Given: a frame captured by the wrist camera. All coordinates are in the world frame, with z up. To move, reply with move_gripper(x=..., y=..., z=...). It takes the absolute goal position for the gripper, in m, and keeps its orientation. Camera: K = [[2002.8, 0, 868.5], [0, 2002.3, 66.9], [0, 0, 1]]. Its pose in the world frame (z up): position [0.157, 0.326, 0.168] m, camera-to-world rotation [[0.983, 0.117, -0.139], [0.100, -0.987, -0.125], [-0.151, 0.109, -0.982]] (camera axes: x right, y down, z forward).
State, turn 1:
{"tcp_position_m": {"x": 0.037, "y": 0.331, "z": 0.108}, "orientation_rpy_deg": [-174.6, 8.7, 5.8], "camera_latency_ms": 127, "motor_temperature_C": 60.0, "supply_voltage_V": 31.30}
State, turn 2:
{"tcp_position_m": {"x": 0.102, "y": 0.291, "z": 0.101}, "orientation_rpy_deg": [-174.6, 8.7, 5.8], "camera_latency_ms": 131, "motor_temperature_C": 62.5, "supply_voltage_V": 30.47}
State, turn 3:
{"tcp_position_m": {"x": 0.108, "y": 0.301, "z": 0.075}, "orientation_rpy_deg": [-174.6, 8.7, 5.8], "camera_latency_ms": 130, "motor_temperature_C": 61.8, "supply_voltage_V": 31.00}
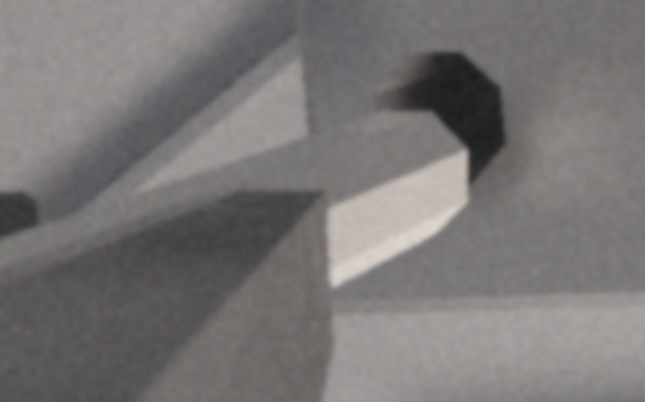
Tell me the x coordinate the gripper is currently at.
0.108 m
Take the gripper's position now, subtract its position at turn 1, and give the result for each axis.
{"x": 0.071, "y": -0.030, "z": -0.033}
